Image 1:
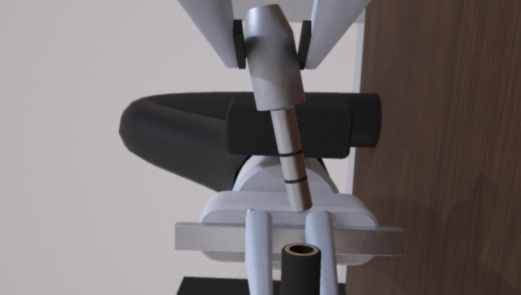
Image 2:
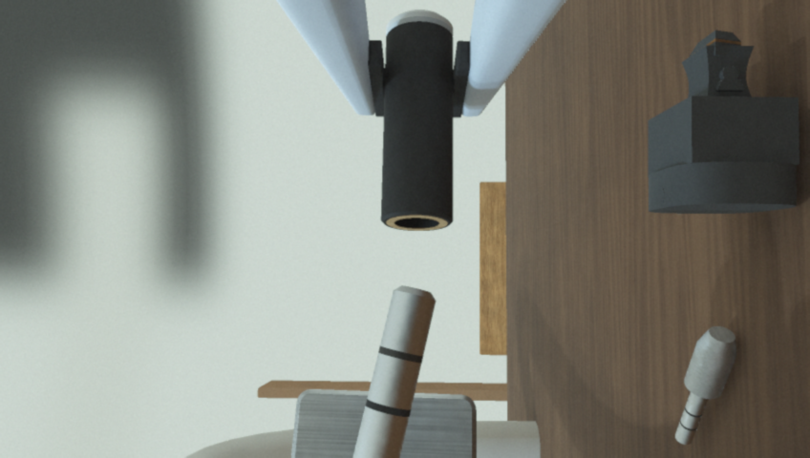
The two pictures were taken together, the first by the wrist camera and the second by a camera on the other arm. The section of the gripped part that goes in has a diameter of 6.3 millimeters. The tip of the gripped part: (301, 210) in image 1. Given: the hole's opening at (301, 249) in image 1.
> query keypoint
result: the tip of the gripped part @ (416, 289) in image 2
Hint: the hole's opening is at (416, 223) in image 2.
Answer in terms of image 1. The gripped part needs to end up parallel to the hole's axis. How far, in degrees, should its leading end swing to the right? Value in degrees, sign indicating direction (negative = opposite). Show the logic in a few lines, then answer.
Leading end at (301, 210)
50 mm back along its center line: (266, 28)
If it were straight, that would be at (307, 27)
The difference has a component of 39.8 px to the left
At about 3.82 px/mm, that's 39.8 / 3.82 = 10.4 mm
Its tail end leans asin(10.4 / 50) = 12° that way, so its leading end points to the right
Final answer: -12
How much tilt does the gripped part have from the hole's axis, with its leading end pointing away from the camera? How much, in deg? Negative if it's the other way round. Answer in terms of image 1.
6
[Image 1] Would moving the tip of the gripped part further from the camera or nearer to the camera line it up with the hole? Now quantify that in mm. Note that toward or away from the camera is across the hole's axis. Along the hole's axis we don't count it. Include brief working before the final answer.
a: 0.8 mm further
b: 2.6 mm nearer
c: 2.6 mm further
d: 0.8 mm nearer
Image 1: leading end at (301, 210), hole at (301, 249)
Image 2: leading end at (416, 289), hole at (416, 223)
Let g be the gap along the axis, d the offset away from image 1's camera, and s the offset to the right in image 1
s ≈ -0.2 mm
In image 1 it looks 10.7 mm out along the axis: 0.94 g + 0.34 d = 10.7
In image 2 it looks 9.5 mm out along the axis: 0.97 g - 0.25 d + 0.02 s = 9.5
Solving: g = 10.5 mm, d = 2.6 mm
Final answer: b
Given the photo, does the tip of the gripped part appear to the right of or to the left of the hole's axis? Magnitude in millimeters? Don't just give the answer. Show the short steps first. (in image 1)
Leading end at (301, 210), hole at (301, 249)
Gap along the axis ≈ 10.5 mm
Pushed straight in, it lands at (300, 246)
Its miss has a component of 0.6 px to the left
Scale that way ≈ 3.59 px/mm
Offset = 0.6 / 3.59 = 0.2 mm
Final answer: left, 0.2 mm
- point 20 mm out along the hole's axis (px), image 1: (303, 178)
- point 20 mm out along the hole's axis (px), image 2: (414, 357)
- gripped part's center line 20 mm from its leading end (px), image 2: (383, 428)
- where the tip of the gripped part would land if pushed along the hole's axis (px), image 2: (417, 219)
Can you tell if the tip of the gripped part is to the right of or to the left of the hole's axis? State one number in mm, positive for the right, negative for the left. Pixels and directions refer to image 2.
0.0
